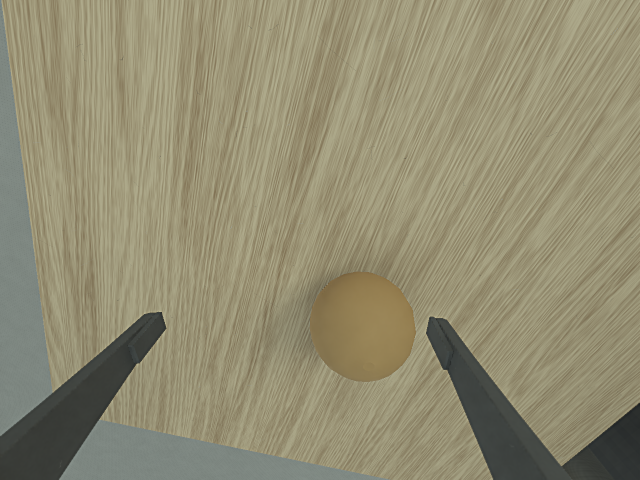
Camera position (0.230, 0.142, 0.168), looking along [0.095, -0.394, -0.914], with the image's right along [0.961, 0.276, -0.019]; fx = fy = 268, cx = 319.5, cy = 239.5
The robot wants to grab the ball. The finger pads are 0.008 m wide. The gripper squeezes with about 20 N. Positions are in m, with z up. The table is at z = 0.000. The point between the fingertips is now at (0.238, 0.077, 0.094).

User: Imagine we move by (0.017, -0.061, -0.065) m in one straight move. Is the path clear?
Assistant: No

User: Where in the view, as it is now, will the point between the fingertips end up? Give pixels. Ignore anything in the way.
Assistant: (307, 329)

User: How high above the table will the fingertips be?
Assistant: 0.029 m

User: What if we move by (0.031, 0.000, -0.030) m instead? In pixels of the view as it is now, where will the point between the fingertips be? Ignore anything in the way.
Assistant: (365, 292)

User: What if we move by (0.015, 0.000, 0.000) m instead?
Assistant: (335, 331)

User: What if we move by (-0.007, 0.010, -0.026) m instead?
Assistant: (292, 257)

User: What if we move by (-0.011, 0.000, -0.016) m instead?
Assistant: (272, 288)

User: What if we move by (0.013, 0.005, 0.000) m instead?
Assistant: (334, 319)

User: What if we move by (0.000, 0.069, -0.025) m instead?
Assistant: (352, 113)

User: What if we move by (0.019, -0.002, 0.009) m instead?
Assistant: (346, 358)

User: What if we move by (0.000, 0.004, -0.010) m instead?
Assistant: (300, 294)
